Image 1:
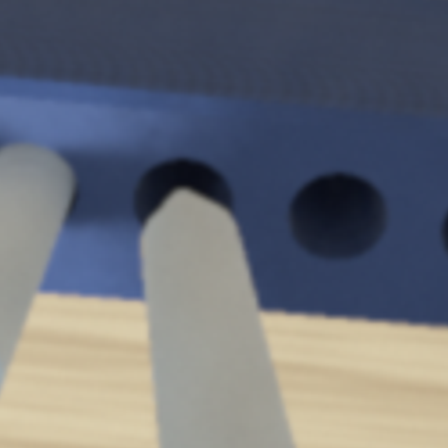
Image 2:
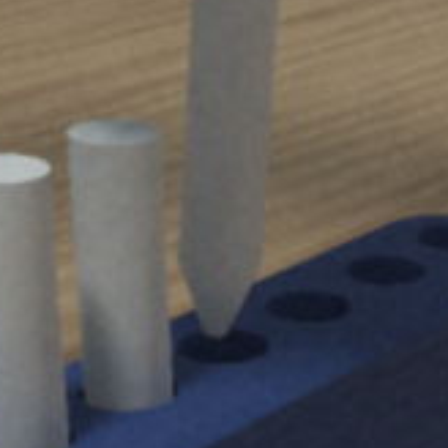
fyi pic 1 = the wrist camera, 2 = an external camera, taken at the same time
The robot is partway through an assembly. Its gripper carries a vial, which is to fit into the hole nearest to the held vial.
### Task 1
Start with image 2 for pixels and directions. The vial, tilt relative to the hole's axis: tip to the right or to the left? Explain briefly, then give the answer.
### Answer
Tip at (215, 334)
30 mm back along its center line: (229, 104)
If it were straight, that would be at (207, 109)
The difference has a component of 22.0 px to the right
At about 8.2 px/mm, that's 22.0 / 8.2 = 2.7 mm
Its tail end leans asin(2.7 / 30) = 5° that way, so its tip points to the left
Answer: Left

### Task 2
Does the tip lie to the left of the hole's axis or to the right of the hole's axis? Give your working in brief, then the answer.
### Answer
Tip at (215, 334), hole at (223, 346)
Gap along the axis ≈ 1.5 mm
Pushed straight in, it lands at (215, 344)
Its miss has a component of 8.0 px to the left
Scale that way ≈ 7.85 px/mm
Offset = 8.0 / 7.85 = 1.0 mm
Answer: Left

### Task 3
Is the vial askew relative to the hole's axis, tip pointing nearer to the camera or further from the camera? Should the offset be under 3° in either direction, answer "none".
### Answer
Nearer
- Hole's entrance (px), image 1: (183, 203)
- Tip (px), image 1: (182, 200)
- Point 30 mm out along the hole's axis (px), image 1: (159, 368)
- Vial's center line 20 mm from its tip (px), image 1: (200, 300)
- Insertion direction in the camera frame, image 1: [0.00, -0.31, 0.95]
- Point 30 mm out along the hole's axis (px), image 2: (216, 123)
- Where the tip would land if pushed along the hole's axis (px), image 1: (183, 193)
